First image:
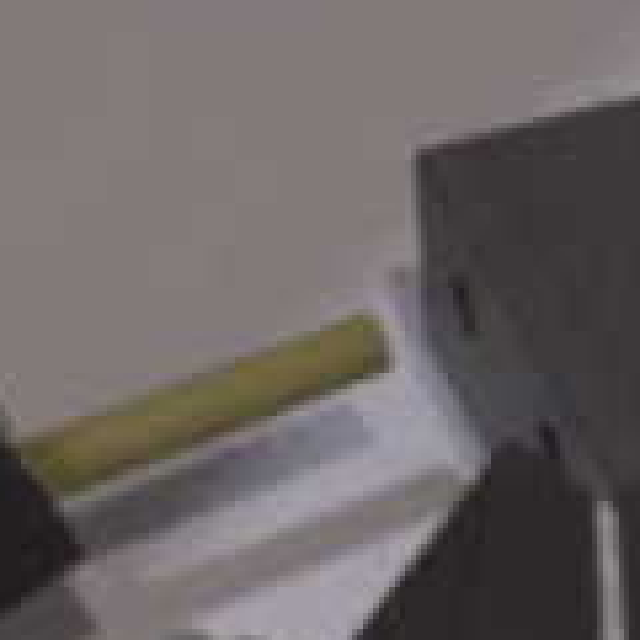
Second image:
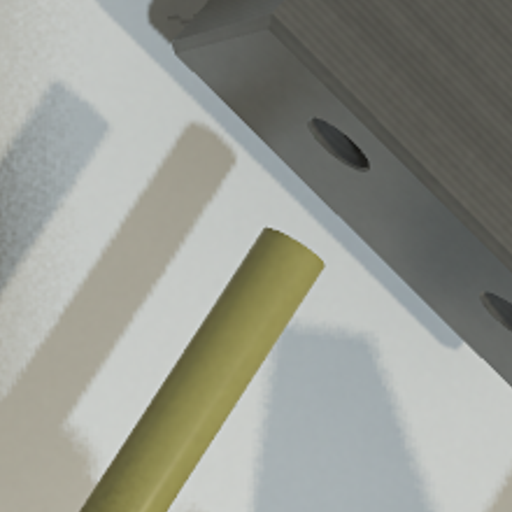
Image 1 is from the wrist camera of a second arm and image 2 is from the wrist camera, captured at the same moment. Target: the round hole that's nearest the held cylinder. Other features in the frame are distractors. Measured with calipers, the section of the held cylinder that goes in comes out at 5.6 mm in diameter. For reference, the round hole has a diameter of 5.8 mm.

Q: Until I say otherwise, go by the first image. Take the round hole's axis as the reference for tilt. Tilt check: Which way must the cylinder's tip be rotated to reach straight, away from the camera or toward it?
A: The tip must be rotated 6.4° toward the camera.
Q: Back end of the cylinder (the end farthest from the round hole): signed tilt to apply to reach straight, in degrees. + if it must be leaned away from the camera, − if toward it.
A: 6.4°
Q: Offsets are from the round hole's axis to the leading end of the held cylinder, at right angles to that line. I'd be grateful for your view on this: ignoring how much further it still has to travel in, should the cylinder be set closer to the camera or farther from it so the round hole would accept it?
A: farther
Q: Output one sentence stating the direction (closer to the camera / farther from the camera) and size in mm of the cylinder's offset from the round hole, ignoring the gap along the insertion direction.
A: The cylinder is 2.6 mm closer to the camera.
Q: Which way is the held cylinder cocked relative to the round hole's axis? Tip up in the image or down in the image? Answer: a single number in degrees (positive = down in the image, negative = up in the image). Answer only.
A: -5.6
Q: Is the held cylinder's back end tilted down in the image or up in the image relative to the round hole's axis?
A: down
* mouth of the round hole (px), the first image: (463, 308)
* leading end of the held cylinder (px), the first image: (377, 341)
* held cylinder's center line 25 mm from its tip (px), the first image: (102, 447)
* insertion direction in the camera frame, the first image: [0.93, -0.23, 0.29]
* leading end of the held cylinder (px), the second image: (294, 247)
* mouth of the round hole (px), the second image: (338, 144)
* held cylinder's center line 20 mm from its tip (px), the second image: (155, 461)
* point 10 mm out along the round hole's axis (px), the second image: (256, 236)
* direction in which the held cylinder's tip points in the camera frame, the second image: [0.56, -0.82, 0.11]
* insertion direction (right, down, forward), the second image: [0.67, -0.73, 0.13]
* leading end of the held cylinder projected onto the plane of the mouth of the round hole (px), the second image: (365, 165)
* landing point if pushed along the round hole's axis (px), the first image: (473, 315)
